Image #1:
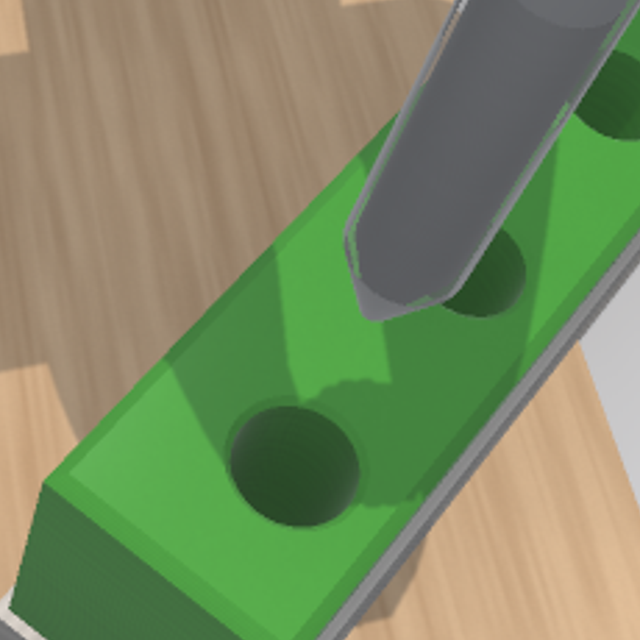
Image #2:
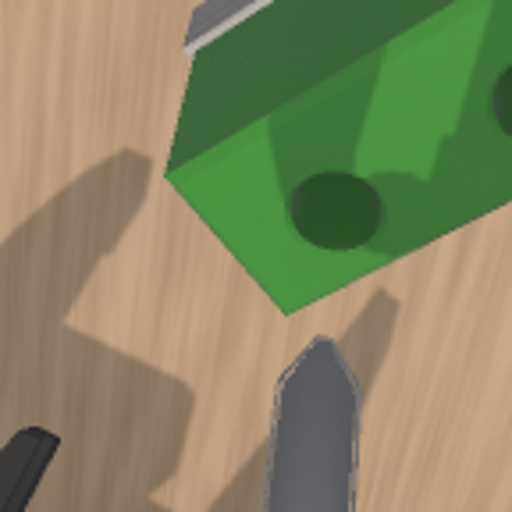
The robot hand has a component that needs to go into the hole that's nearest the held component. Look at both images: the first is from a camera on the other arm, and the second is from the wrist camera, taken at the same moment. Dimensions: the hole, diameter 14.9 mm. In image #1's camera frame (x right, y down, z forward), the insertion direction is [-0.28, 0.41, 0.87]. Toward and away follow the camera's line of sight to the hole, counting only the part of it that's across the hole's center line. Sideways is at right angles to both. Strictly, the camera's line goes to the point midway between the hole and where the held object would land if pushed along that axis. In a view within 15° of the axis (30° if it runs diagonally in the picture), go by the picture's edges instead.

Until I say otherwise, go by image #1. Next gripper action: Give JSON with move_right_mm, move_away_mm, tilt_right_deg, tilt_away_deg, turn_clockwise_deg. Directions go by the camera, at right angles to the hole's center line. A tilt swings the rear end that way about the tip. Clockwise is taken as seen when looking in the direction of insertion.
{"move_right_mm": 0.9, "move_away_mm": -0.7, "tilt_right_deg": 0, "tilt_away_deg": 0, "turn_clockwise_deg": 0}
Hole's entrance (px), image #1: [297, 462]
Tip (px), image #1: [374, 308]
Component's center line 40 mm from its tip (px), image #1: [522, 42]
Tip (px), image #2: [323, 342]
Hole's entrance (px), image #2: [335, 215]
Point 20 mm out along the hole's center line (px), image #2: [329, 293]
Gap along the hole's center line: 32.7 mm
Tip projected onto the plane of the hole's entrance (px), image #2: [334, 209]
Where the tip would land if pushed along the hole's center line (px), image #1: [292, 453]
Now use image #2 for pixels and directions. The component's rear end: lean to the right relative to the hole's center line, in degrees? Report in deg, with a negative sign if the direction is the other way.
0
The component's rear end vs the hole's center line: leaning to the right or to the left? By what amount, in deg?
0 degrees
